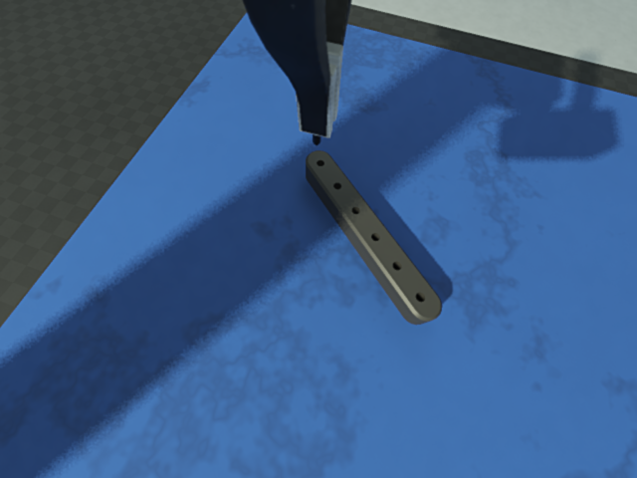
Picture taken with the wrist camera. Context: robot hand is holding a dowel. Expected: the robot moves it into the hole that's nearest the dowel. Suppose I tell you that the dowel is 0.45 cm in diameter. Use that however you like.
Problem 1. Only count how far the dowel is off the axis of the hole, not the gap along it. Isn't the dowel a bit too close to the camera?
Yes
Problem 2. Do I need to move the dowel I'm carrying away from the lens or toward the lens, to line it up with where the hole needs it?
I need to move it away from the lens.
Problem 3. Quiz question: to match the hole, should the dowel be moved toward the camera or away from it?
Away from it
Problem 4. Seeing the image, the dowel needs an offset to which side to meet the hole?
The right
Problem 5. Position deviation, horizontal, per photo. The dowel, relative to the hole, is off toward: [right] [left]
Left
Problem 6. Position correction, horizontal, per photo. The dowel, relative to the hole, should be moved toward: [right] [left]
Right
